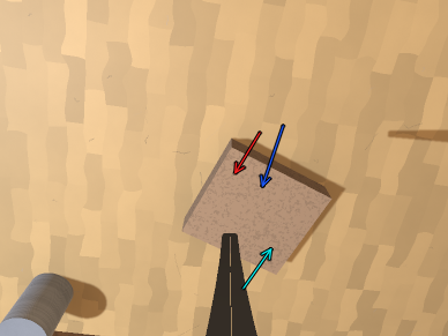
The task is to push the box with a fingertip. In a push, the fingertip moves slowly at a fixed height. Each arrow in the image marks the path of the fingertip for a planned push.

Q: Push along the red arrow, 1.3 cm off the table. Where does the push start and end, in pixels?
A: From (259, 132) to (235, 172)

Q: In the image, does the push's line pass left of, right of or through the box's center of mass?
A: Left of it

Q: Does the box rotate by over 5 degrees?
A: Yes.
